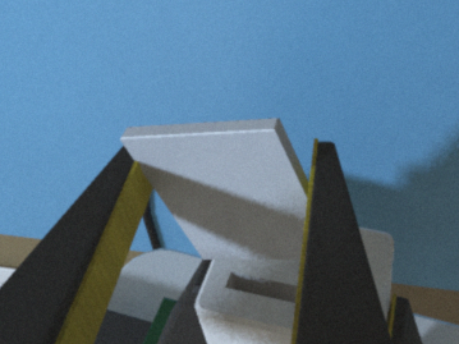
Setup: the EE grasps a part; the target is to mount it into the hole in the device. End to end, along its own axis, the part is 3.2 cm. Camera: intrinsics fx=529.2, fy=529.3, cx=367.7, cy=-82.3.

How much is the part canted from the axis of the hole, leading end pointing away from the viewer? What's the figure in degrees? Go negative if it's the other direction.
-6
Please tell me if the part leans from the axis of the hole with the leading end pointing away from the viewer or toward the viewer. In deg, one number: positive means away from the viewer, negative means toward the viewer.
-6
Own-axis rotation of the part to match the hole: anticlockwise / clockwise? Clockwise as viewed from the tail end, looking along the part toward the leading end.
clockwise
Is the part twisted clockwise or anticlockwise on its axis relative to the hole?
anticlockwise
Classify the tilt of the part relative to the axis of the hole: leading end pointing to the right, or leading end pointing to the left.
right
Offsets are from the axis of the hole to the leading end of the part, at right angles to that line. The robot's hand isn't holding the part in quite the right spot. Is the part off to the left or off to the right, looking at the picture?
It's off to the left.
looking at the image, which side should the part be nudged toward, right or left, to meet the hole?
right
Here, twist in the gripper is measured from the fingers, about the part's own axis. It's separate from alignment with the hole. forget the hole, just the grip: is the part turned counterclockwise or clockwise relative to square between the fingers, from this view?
clockwise
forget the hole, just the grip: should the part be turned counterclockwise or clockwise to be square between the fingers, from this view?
counterclockwise
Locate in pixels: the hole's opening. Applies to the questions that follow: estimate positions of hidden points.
x=291, y=293
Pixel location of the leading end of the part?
x=269, y=253
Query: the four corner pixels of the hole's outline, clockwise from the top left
x=230, y=271, x=359, y=299, x=356, y=316, x=224, y=287
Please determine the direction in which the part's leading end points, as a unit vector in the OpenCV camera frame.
[0.23, 0.85, 0.47]
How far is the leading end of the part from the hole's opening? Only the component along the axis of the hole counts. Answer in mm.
13.9 mm
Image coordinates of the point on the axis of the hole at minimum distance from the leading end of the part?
x=286, y=253
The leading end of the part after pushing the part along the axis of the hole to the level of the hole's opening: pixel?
x=276, y=293
